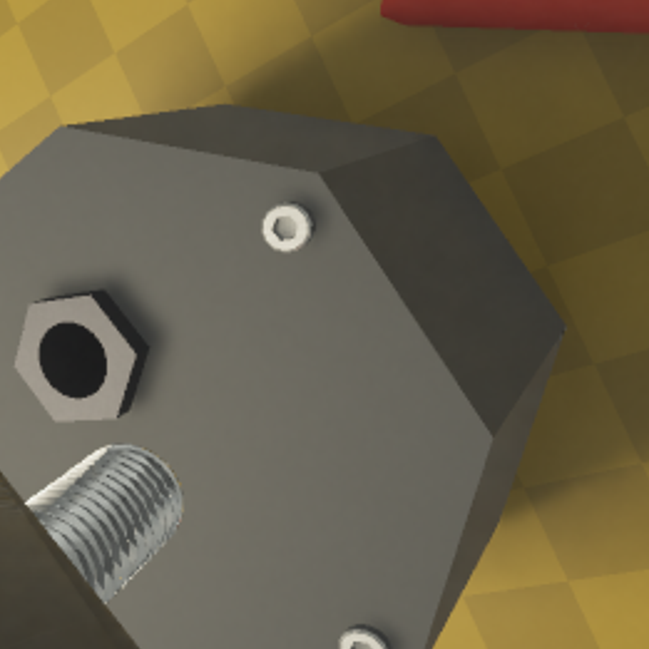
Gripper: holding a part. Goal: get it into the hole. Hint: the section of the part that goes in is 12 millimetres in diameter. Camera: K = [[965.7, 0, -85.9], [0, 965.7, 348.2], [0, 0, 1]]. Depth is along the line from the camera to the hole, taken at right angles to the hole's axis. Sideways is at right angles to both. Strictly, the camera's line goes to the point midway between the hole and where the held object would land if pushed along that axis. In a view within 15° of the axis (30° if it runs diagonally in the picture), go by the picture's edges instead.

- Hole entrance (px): [72, 360]
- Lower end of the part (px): [132, 494]
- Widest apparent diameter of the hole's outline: 79 px
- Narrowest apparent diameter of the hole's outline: 65 px
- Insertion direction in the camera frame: [0.64, -0.24, 0.73]
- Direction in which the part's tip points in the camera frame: [0.56, -0.21, 0.80]
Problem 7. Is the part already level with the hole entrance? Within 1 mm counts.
No
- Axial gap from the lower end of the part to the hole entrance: 40.5 mm
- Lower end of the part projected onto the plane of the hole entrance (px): [271, 391]
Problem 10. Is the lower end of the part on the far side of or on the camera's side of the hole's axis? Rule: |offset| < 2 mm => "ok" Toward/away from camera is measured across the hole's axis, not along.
Camera's side
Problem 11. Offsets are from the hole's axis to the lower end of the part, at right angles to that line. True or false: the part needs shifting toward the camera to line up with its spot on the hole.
False
